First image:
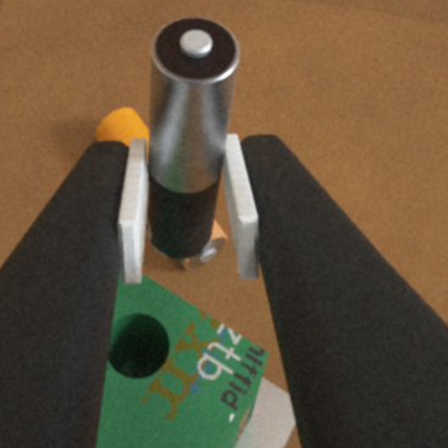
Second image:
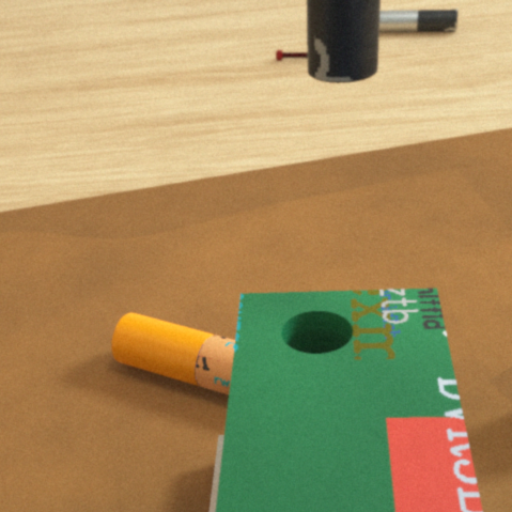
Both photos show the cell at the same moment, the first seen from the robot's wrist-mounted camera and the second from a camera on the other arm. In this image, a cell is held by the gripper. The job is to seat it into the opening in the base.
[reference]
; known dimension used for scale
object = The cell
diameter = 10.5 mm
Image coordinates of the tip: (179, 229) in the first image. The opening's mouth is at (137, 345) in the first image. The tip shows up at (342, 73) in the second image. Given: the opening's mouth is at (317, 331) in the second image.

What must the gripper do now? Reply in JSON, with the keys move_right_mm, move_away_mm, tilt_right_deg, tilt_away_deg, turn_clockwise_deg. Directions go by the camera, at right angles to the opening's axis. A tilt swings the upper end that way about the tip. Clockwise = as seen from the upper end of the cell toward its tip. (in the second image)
{"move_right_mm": -4.5, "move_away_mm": -7.8, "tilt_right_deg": -1, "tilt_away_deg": -3, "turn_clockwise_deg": 0}
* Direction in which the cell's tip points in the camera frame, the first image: [-0.02, 0.66, 0.75]
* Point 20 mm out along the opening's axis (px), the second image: (314, 231)
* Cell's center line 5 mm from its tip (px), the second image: (342, 38)
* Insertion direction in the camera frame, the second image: [0.07, 0.76, 0.65]
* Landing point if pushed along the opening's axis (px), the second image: (341, 305)
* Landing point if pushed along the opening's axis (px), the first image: (178, 324)
